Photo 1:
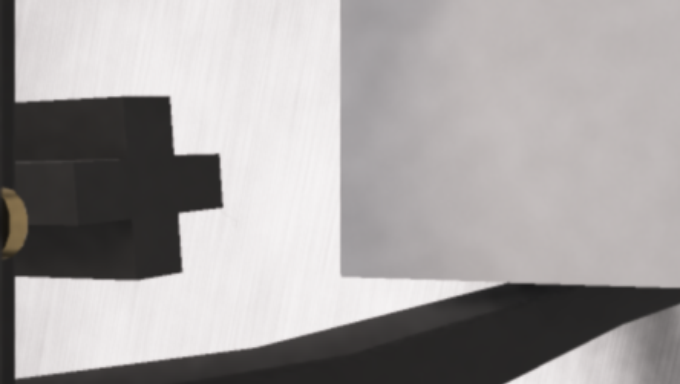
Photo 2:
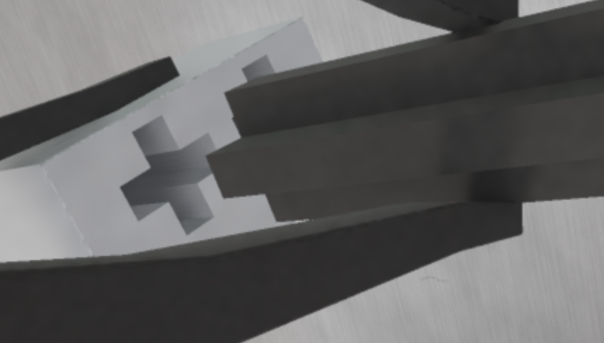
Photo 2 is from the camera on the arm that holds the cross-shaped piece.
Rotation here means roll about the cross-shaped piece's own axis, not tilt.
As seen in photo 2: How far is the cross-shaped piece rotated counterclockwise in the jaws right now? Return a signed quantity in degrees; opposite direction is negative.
24
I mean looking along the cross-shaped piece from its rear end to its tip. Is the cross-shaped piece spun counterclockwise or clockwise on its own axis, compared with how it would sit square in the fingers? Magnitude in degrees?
Counterclockwise, 24°
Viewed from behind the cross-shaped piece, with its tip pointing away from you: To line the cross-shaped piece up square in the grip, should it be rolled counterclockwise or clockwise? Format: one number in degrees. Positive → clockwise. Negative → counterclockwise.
24
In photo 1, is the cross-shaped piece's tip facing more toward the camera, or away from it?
Toward
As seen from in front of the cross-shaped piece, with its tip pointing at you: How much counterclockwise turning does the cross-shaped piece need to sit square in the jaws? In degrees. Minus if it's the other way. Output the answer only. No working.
24
